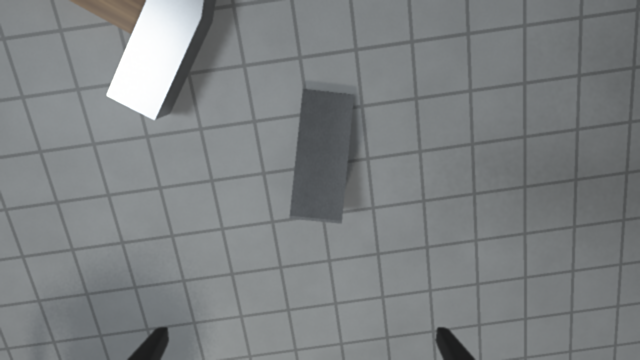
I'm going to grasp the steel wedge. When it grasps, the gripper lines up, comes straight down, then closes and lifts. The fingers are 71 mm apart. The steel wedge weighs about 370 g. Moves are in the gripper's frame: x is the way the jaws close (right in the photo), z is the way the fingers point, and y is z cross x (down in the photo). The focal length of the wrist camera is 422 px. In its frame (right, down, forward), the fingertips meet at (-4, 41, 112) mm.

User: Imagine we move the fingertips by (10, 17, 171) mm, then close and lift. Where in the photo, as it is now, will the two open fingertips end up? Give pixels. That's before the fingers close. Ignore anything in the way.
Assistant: (267, 195) and (373, 197)

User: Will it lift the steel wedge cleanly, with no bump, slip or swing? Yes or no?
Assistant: Yes

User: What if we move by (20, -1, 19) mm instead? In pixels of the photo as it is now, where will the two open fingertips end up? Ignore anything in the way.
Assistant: (255, 292) and (482, 293)

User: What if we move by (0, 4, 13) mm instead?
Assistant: (183, 317) and (422, 317)

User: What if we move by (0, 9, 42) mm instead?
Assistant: (206, 285) and (400, 285)

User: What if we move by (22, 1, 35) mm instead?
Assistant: (264, 273) and (467, 274)

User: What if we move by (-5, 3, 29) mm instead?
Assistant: (180, 286) and (394, 287)

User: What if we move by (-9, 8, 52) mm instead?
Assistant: (189, 268) and (372, 269)
